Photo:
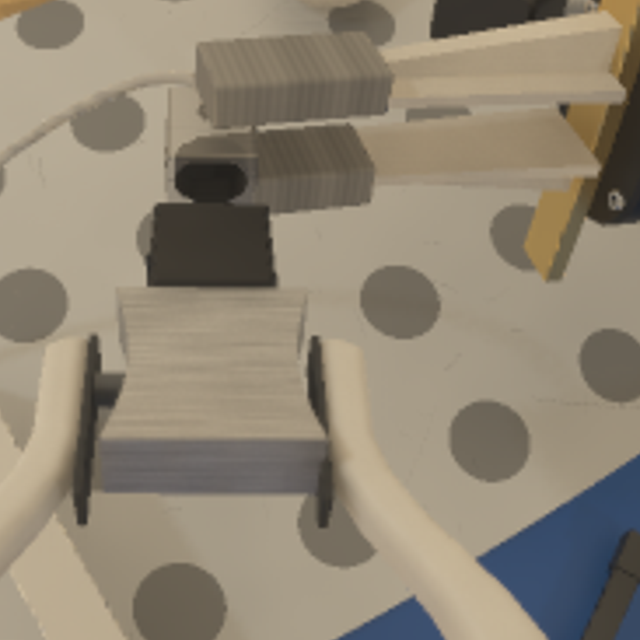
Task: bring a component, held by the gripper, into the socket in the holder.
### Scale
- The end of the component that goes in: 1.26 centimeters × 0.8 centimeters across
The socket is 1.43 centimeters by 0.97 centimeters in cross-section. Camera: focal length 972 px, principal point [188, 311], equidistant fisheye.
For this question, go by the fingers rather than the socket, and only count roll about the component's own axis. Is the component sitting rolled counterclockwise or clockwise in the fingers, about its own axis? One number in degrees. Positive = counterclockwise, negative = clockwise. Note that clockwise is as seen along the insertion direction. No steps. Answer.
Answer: 0
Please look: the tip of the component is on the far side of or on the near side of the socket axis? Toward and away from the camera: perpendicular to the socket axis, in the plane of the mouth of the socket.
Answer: Far side
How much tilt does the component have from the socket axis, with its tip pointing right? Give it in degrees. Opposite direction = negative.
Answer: 0
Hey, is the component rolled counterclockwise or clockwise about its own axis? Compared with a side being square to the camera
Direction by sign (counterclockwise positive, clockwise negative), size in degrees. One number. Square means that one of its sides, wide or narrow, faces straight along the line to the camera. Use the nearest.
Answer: -1
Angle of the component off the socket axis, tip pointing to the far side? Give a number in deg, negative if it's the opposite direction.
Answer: 9
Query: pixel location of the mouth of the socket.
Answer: [211, 181]
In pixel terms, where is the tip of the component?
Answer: [210, 217]
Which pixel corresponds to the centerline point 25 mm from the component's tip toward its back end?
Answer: [211, 298]
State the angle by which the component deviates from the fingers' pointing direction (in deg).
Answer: 9 degrees
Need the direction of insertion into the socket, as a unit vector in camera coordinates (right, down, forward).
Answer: [0.02, -0.73, 0.68]
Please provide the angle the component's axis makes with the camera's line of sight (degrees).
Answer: 33 degrees
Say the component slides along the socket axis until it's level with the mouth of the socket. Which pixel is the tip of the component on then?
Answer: [210, 190]
